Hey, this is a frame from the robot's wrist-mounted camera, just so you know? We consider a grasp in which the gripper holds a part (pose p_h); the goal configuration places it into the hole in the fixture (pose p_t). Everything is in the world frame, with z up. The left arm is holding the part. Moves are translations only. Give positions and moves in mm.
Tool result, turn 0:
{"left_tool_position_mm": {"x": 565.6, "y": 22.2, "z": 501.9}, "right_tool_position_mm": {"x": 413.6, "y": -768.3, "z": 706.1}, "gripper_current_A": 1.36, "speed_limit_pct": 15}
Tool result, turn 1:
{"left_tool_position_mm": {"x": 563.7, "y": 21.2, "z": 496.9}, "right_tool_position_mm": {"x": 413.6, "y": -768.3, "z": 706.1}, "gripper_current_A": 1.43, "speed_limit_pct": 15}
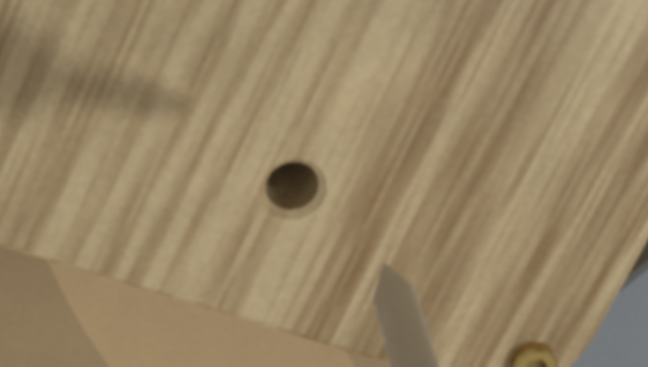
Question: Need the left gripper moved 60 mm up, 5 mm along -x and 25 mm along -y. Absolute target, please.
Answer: {"x": 558.7, "y": -3.8, "z": 556.9}
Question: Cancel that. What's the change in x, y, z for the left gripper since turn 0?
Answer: {"x": -1.9, "y": -1.0, "z": -5.0}
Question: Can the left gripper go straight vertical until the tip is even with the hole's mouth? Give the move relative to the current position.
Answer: {"x": 0.0, "y": 0.0, "z": -25.4}
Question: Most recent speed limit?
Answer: 15%
